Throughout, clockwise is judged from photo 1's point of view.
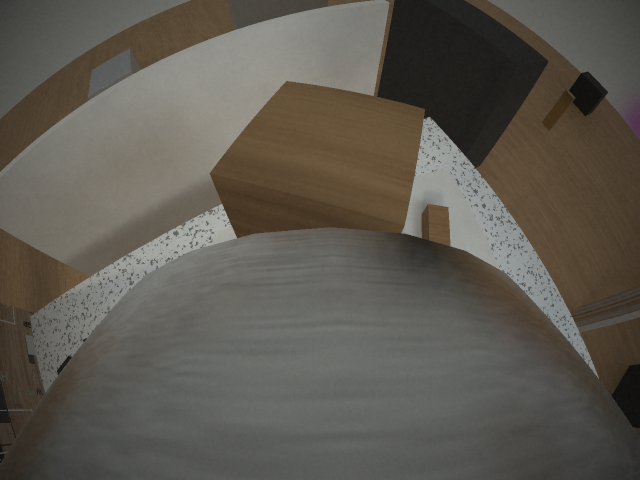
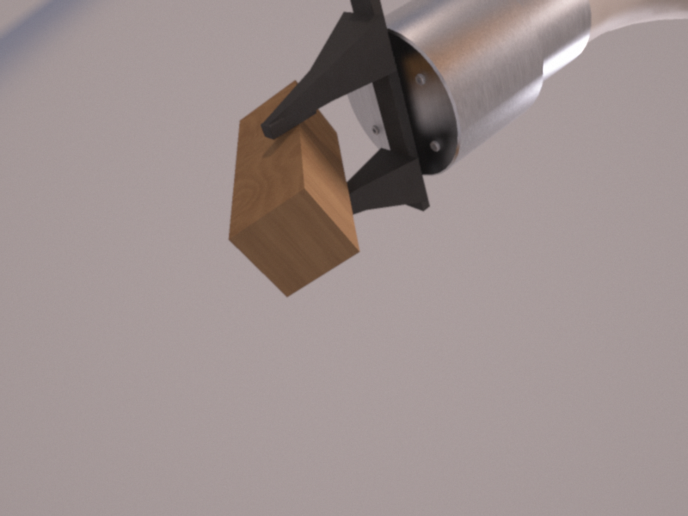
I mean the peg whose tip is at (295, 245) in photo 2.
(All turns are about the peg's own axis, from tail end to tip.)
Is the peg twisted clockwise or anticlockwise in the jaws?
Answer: Clockwise

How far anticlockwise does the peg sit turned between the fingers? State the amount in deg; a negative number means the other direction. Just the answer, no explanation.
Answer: -19
